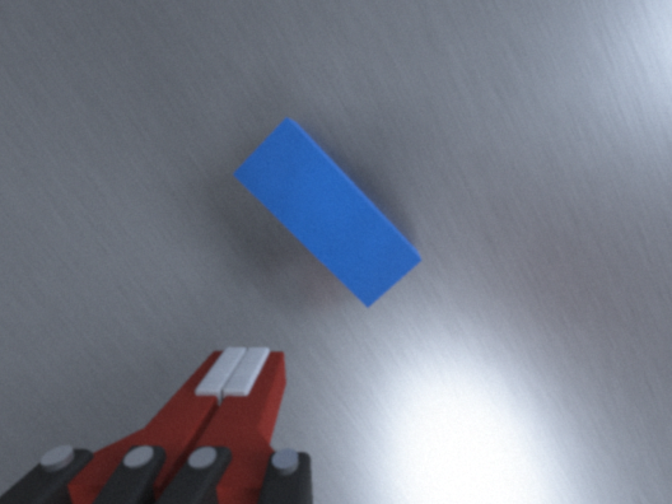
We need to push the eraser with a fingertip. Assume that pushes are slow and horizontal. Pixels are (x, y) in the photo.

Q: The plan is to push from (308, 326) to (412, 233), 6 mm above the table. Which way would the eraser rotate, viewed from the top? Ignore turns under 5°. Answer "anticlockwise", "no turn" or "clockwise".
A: anticlockwise
